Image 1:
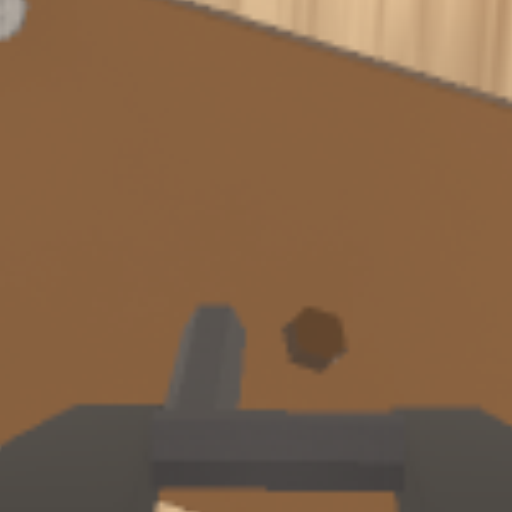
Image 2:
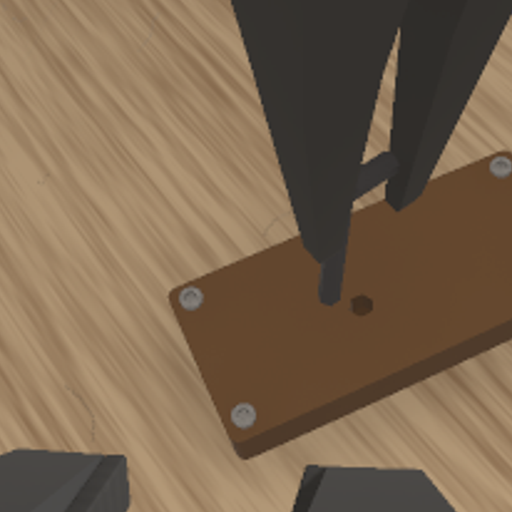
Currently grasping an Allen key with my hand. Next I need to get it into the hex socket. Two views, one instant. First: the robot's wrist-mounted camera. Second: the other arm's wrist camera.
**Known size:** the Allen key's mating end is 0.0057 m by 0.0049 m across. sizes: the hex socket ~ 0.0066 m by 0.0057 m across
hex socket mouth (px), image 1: (314, 339)
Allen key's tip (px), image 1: (214, 330)
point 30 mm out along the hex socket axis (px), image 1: (264, 402)
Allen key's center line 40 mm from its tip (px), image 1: (194, 444)
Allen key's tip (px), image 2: (328, 297)
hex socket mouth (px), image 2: (361, 305)
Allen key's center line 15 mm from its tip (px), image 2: (332, 262)
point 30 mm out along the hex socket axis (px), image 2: (355, 244)
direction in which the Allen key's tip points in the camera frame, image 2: [-0.16, 0.56, 0.81]
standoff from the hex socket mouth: 10.9 mm
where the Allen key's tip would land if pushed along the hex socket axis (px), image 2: (332, 317)
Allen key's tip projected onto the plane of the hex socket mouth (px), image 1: (235, 311)
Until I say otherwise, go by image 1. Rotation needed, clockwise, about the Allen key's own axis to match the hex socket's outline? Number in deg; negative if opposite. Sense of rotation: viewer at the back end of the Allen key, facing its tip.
16
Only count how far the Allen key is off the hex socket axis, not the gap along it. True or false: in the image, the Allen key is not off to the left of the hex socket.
False
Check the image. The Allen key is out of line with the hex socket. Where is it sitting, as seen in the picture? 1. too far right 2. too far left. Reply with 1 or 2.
2
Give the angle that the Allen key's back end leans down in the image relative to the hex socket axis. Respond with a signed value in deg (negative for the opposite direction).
2
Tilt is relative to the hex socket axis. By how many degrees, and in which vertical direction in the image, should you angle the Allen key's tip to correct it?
2° down
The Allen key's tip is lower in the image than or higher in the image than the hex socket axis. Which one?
higher
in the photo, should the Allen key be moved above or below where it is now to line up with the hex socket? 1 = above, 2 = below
2
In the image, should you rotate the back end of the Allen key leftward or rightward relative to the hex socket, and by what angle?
Leftward, 9°
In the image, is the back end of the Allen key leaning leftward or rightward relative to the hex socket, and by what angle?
Rightward, 9°
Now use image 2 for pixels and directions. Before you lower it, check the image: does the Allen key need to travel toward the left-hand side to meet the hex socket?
No
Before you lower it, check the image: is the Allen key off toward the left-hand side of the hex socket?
Yes
